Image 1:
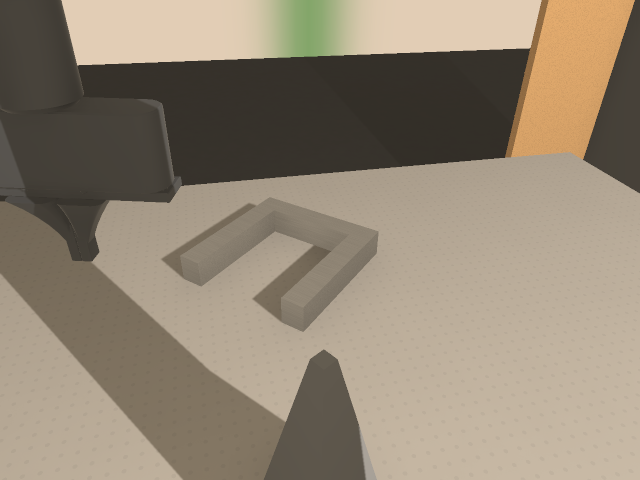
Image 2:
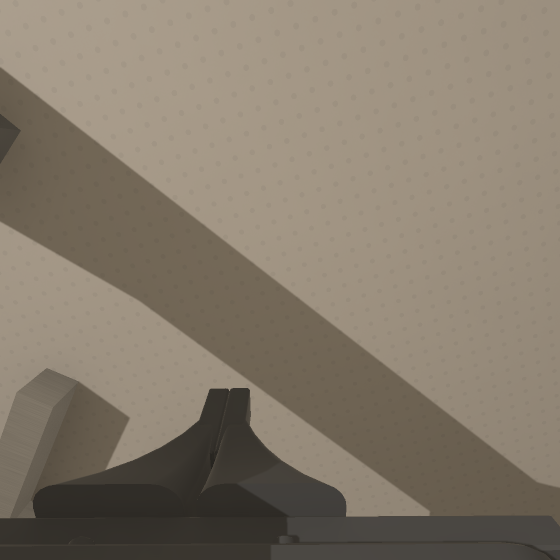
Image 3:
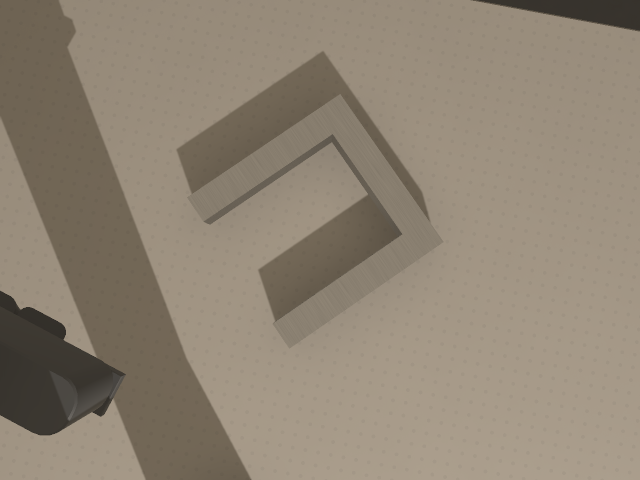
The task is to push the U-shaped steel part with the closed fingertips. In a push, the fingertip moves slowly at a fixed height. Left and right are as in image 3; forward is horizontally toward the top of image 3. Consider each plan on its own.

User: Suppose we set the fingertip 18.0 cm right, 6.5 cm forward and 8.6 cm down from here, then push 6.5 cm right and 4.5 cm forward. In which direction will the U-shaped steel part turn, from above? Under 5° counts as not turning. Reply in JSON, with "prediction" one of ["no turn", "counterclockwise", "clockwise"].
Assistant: {"prediction": "counterclockwise"}

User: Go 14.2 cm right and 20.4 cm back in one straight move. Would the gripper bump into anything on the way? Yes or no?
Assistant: Yes

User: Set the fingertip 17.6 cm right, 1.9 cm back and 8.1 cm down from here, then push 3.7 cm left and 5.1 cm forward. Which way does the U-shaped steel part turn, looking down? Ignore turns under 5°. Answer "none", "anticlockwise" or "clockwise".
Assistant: clockwise

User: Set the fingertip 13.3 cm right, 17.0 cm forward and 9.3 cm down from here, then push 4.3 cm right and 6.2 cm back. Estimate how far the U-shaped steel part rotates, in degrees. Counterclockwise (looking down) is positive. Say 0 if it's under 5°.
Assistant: -12

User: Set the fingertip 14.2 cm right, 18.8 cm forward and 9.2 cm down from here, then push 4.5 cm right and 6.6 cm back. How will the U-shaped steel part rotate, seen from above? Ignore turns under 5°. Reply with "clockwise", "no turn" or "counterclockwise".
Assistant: clockwise

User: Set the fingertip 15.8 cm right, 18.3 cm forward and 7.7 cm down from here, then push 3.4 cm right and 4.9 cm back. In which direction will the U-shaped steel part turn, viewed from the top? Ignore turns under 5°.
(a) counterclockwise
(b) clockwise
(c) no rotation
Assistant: b

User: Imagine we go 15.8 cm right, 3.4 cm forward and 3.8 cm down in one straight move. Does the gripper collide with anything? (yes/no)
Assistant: no

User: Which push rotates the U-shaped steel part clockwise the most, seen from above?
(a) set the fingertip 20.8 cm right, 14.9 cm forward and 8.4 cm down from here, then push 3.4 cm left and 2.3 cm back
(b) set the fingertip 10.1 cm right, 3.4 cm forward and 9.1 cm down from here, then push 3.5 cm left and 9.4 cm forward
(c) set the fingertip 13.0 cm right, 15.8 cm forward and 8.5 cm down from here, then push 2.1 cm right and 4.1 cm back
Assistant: (b)

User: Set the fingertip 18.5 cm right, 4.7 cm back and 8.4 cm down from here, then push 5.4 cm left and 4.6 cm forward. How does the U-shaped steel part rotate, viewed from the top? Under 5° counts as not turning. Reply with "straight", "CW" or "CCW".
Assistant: CW

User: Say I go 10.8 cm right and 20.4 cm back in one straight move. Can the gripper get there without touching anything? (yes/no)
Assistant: no
